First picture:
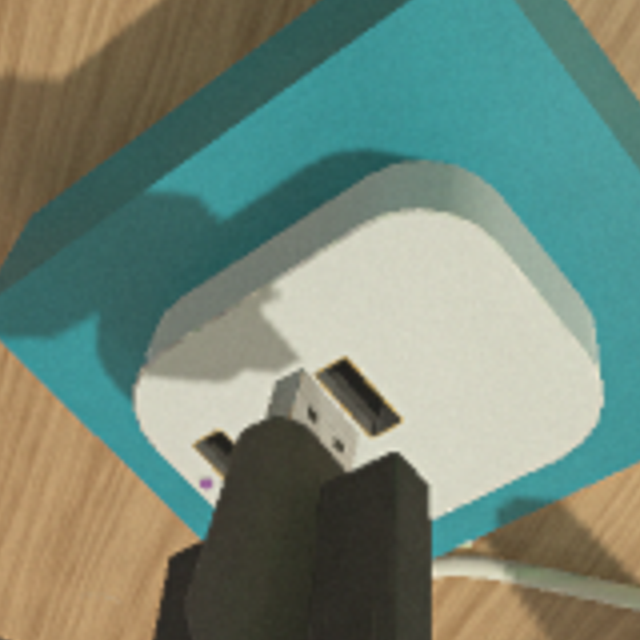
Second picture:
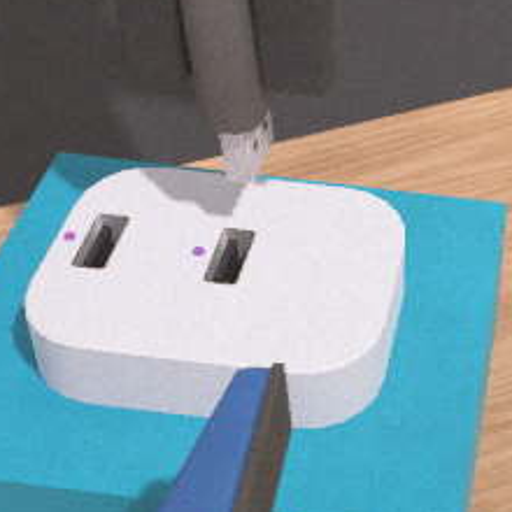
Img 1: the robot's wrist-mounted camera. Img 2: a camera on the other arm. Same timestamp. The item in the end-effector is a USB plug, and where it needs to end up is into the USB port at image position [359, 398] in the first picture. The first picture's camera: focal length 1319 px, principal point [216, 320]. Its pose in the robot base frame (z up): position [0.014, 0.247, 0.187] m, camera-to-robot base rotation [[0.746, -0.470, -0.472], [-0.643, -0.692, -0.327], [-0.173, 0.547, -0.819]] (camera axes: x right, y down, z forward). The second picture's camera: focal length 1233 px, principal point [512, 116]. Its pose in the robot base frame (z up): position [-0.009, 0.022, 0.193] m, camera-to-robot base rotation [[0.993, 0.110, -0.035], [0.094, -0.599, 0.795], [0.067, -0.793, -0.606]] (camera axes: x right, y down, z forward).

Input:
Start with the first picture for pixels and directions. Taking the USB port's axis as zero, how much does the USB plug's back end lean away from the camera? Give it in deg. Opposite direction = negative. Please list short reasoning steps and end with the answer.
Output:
If it were straight, the USB plug would be seen about 38° from end-on
It's seen about 40° from end-on
Its back end leans 40 - 38 = 2° further from the camera, so its tip points nearer to the camera
Answer: 2
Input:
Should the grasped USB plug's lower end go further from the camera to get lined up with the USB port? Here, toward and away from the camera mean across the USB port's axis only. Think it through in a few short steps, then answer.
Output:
The first picture: tip at [317, 407], USB port at [359, 398]
The second picture: tip at [251, 160], USB port at [230, 255]
Let g be the gap along the axis, d the offset away from the first picture's camera, and s the offset to the right in the first picture
s ≈ -5.0 mm
In the first picture it looks 1.9 mm out along the axis: 0.6 g + 0.8 d + 0.02 s = 1.9
In the second picture it looks 15.5 mm out along the axis: 0.73 g - 0.3 d - 0.62 s = 15.5
Solving: g = 13.8 mm, d = -7.8 mm
Answer: Yes
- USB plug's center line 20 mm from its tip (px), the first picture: [290, 520]
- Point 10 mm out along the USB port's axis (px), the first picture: [352, 444]
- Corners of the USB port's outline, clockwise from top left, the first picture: [314, 374], [345, 356], [403, 421], [372, 437]
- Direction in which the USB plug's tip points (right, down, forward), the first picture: [0.21, -0.57, 0.79]
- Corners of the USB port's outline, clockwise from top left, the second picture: [225, 228], [255, 232], [235, 284], [203, 280]
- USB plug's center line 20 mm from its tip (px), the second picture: [236, 62]
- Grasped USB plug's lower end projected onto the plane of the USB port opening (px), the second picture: [255, 221]
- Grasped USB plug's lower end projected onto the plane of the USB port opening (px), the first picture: [329, 344]
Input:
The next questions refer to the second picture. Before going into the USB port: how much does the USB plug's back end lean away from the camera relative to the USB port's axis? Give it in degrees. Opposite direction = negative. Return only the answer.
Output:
1
